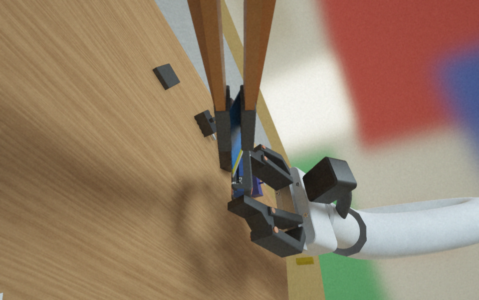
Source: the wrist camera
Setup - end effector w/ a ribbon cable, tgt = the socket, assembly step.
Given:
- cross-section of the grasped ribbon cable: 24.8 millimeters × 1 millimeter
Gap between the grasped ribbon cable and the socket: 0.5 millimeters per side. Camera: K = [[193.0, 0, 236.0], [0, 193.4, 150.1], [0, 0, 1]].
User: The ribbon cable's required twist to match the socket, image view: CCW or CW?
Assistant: CCW
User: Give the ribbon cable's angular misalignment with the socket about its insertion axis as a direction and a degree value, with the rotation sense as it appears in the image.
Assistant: clockwise 18.1 deg
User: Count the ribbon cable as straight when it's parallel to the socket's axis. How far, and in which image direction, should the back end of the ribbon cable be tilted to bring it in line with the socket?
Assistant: 2.3° to the right
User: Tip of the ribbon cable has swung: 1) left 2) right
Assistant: 2
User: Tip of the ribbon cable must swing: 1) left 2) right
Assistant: 1
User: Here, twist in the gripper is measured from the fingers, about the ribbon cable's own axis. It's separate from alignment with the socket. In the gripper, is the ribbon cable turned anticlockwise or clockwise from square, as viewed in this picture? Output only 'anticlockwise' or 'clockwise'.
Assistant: clockwise
